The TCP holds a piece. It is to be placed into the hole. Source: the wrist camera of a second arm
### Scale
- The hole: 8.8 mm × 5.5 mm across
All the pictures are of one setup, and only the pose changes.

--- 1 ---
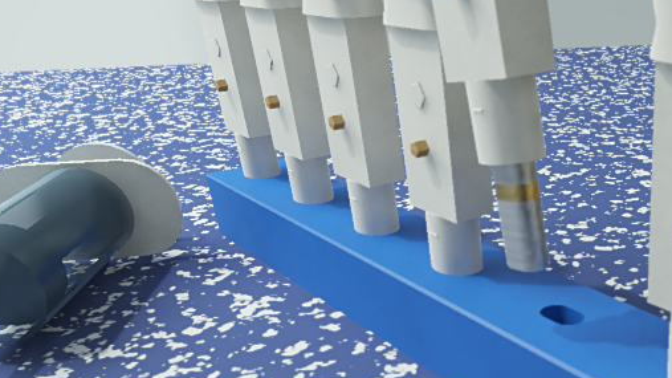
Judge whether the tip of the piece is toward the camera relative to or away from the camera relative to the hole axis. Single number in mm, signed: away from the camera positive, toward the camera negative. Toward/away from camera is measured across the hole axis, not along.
-5.4
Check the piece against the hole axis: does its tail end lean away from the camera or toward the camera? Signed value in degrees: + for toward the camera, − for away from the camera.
-7
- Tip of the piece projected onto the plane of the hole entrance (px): (532, 330)
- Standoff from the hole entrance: 11.3 mm

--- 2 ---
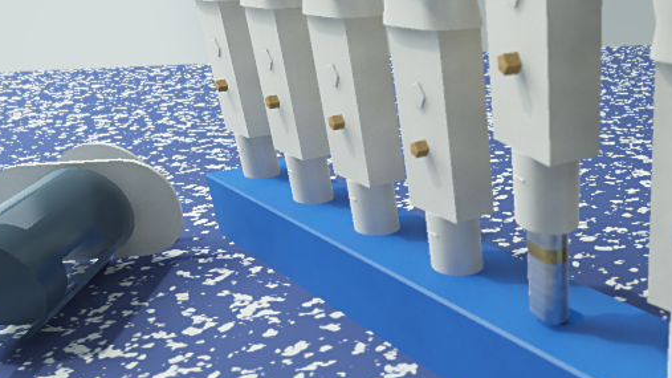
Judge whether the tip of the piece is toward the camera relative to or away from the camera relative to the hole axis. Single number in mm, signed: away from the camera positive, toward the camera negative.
-2.5
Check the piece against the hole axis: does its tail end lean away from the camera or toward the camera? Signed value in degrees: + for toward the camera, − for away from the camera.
4
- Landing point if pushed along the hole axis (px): (549, 321)
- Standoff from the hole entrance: 1.5 mm

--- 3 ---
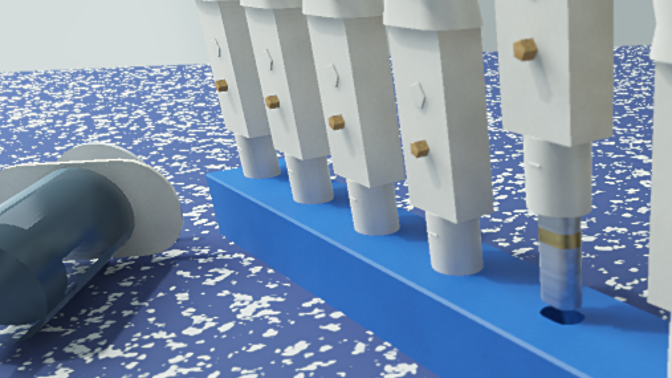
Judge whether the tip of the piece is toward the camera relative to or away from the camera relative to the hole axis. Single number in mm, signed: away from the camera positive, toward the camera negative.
0.0
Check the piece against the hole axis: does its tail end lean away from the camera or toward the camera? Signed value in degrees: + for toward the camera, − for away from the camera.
0
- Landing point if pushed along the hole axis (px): (562, 314)
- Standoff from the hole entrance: 2.4 mm

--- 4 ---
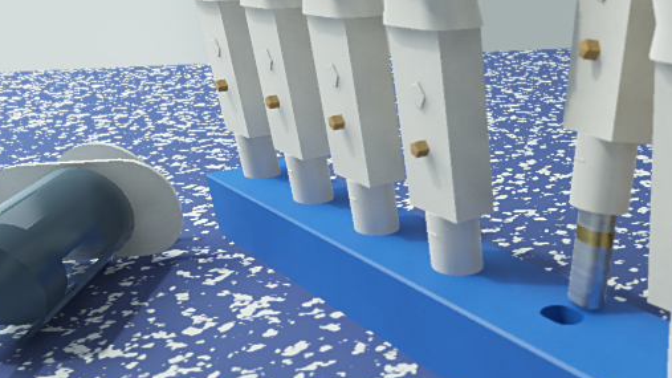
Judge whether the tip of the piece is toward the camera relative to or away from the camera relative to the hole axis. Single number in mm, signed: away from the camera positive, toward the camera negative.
3.4
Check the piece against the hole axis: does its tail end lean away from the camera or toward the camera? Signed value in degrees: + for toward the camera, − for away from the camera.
-8
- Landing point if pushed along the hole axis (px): (585, 305)
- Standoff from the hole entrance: 0.7 mm

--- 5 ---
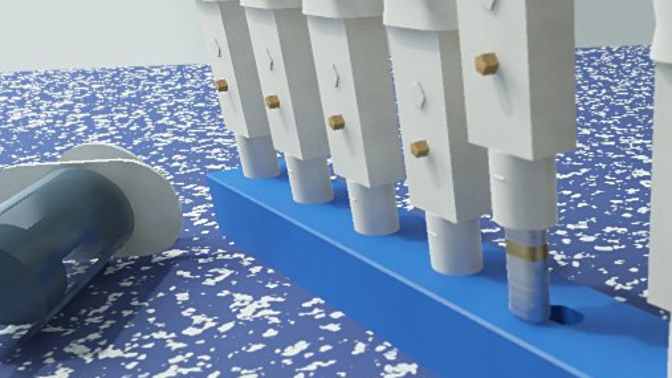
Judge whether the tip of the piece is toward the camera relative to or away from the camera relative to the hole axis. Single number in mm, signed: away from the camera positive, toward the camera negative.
-0.5
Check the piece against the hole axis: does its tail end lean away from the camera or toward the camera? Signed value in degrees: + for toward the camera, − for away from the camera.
0
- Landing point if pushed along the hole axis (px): (530, 317)
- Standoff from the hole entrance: 0.8 mm

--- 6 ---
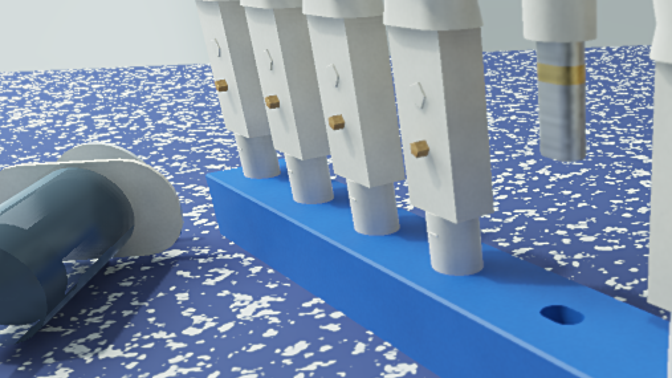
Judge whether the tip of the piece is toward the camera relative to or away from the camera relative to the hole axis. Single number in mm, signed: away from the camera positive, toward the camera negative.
-1.6
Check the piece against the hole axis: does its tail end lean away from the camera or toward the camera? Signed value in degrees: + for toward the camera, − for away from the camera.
0
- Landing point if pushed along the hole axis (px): (567, 318)
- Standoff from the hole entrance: 27.1 mm

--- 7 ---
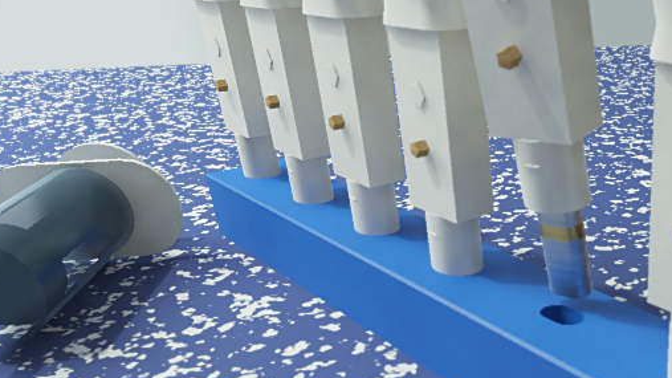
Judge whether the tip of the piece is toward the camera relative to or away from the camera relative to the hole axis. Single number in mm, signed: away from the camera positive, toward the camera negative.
3.9
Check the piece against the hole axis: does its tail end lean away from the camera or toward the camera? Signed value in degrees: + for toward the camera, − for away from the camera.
5
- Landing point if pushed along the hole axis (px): (572, 304)
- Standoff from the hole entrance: 2.7 mm
